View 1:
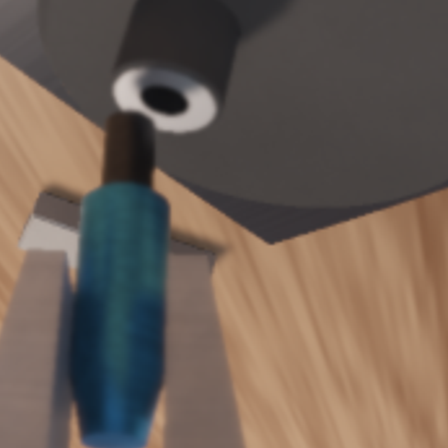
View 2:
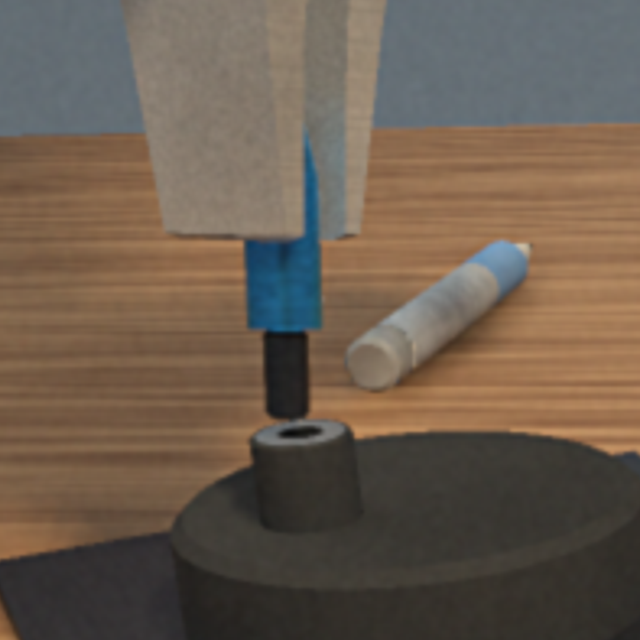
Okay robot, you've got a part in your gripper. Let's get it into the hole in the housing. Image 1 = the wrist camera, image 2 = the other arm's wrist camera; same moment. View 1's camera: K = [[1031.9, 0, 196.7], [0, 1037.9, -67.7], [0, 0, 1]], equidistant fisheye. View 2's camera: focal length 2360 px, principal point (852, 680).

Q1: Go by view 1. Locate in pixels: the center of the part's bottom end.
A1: (131, 119)

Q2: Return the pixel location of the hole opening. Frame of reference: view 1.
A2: (164, 100)

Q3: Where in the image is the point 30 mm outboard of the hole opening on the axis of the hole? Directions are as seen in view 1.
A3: (94, 355)

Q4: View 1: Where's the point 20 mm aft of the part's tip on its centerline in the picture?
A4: (121, 286)

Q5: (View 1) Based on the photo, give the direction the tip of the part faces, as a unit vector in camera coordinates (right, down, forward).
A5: [0.01, -0.69, 0.72]

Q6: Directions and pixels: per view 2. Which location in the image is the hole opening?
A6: (300, 433)

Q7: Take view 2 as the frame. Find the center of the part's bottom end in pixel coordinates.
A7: (288, 418)

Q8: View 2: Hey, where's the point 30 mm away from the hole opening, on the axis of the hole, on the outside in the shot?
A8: (269, 190)

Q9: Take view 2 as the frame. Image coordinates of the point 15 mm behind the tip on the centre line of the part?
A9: (284, 294)

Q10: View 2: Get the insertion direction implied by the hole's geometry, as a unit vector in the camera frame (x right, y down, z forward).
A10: [0.04, 0.92, 0.39]

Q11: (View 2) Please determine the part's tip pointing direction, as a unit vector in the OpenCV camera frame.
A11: [-0.02, 0.98, 0.21]

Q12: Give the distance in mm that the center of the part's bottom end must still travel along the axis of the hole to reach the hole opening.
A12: 3 mm

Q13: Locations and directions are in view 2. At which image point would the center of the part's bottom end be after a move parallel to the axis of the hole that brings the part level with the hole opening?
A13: (291, 440)

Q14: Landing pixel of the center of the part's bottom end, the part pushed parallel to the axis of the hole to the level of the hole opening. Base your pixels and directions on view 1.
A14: (137, 98)

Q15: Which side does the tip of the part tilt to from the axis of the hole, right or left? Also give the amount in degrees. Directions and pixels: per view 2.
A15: left, 5°

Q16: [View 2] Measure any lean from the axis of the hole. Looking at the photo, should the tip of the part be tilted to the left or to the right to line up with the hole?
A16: To the right.

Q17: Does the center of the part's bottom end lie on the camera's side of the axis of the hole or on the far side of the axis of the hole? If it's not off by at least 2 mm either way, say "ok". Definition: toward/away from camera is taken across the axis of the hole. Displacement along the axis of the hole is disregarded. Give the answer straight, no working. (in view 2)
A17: camera's side

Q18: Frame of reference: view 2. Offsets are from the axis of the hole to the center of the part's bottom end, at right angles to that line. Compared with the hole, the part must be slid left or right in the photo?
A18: Right

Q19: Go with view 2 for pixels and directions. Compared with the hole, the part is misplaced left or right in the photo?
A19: Left

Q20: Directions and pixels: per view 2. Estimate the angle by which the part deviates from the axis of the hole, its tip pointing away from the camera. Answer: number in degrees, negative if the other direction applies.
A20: -10

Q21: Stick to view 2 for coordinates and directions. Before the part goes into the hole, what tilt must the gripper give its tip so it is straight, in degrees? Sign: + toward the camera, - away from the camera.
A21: -10°
